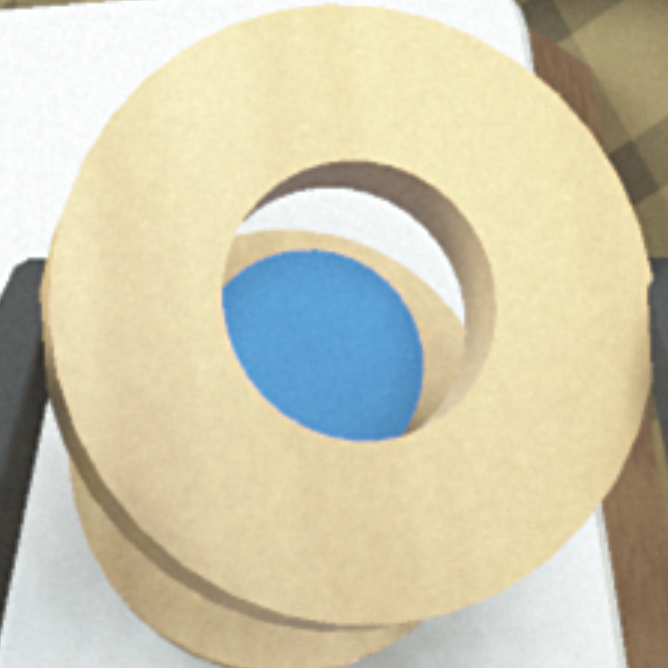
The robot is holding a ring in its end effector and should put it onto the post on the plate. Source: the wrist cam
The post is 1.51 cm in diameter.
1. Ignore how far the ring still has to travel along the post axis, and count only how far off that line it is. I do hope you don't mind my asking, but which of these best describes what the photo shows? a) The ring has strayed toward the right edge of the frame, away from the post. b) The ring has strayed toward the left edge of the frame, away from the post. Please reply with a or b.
a
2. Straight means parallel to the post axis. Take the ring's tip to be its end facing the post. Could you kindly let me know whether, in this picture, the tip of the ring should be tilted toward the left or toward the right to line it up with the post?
The tip should be tilted toward the right.
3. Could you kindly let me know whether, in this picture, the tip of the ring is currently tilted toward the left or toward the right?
The tip is tilted toward the left.
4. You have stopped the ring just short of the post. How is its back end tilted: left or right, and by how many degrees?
Right, 8.5°
